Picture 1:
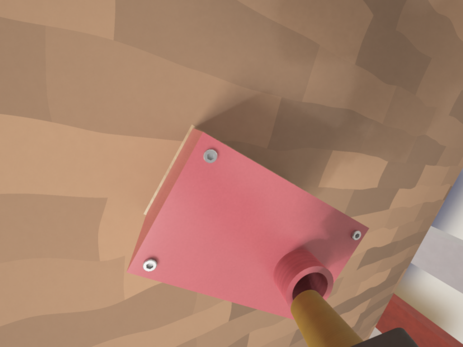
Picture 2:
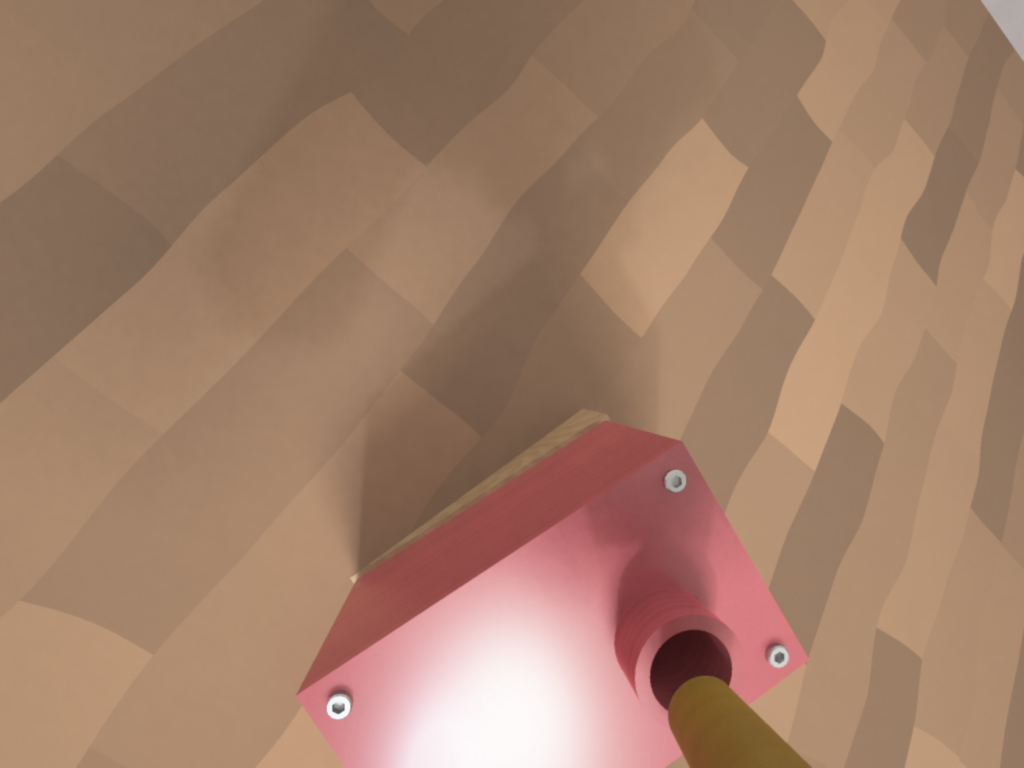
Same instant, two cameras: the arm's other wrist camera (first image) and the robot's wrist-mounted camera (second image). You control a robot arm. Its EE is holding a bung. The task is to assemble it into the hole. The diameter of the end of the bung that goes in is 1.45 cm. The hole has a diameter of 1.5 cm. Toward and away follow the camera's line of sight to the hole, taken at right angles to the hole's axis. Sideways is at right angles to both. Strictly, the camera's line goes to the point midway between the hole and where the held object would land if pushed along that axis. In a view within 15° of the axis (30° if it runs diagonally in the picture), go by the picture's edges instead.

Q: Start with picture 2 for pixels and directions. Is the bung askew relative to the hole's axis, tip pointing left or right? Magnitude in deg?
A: 0°
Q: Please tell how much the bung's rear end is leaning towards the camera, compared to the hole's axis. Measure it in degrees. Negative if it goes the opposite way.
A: 0
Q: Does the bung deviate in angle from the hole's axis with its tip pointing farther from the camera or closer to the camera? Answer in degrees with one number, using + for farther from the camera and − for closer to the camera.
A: 0
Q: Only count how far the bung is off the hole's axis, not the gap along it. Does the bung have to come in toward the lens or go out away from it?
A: in
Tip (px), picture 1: (305, 304)
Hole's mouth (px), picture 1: (310, 289)
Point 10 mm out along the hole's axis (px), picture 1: (328, 313)
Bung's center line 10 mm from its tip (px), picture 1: (324, 330)
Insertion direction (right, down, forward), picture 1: [-0.25, -0.23, 0.94]
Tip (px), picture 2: (702, 712)
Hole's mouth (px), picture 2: (691, 673)
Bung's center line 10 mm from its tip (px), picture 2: (739, 762)
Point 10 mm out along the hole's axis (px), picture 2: (724, 715)
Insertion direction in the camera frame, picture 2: [-0.13, -0.01, 0.99]
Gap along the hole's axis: 3.2 mm
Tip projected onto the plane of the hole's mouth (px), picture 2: (692, 698)
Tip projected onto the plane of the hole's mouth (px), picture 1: (300, 297)
